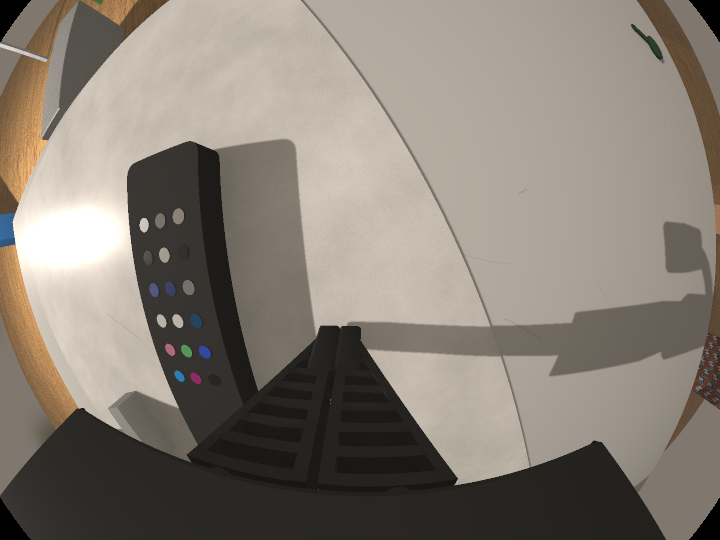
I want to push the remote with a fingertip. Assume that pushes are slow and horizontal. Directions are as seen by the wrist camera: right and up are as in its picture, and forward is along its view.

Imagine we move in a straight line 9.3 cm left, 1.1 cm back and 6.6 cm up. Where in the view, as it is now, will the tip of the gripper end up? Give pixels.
(163, 204)

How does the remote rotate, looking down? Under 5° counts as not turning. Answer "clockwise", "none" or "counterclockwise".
counterclockwise
